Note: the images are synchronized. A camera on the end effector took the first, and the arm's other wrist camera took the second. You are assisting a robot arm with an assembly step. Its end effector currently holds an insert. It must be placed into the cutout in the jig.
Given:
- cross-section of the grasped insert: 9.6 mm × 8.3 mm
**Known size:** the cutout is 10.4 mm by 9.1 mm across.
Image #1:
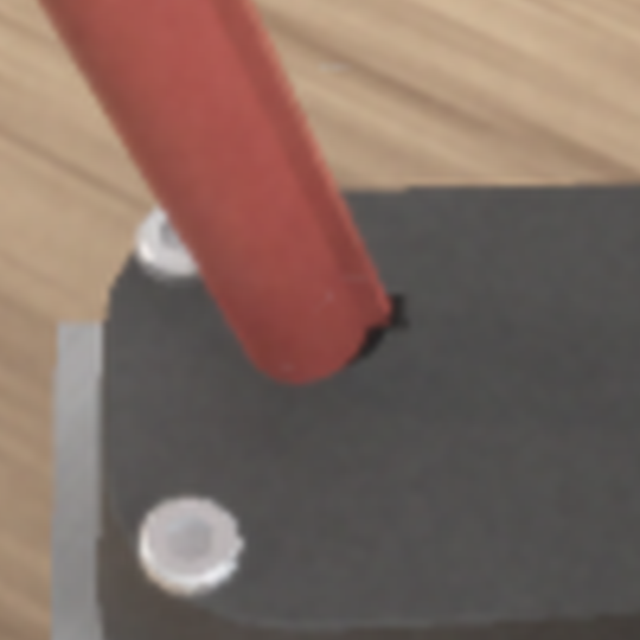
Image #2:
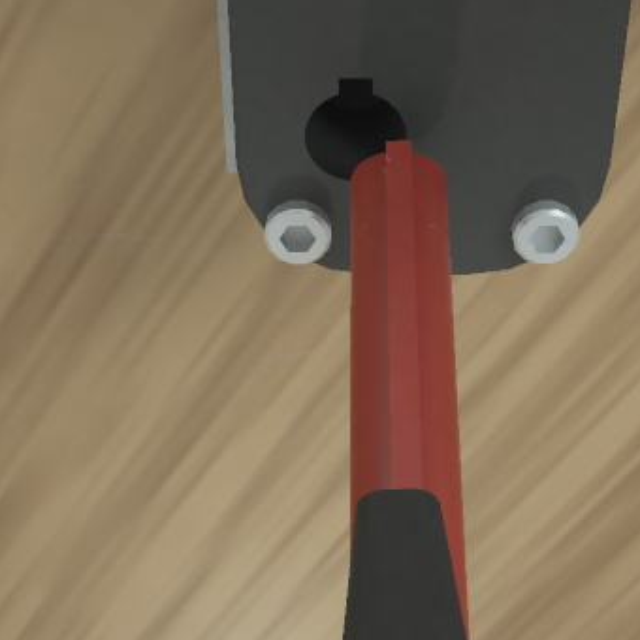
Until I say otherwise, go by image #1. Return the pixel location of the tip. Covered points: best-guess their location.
(305, 326)
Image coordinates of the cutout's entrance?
(323, 312)
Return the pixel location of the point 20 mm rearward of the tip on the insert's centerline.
(215, 157)
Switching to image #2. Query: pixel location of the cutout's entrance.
(355, 137)
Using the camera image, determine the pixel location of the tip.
(398, 181)
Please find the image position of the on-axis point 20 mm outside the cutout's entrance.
(356, 264)
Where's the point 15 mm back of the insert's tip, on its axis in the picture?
(402, 328)
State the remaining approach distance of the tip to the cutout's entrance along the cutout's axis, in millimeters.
4 mm
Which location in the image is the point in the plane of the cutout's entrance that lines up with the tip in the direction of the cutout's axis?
(397, 156)
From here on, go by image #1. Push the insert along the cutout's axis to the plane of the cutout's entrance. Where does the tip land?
(298, 359)
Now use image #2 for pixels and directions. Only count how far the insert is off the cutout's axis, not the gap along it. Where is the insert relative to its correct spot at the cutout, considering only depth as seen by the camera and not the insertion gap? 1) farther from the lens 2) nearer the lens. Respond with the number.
1
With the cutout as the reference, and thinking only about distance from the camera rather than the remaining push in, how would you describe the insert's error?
Further from the camera than the target
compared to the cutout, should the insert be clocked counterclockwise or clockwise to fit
clockwise
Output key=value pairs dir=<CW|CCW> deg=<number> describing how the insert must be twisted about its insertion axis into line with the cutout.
dir=CW deg=2
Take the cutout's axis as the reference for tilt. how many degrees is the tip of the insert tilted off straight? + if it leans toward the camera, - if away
+21°
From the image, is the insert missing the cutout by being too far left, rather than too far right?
No
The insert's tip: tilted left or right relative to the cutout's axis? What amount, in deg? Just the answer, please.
1 deg right
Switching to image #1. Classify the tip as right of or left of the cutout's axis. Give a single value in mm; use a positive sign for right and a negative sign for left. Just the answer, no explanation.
-1
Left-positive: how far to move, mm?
-1 mm
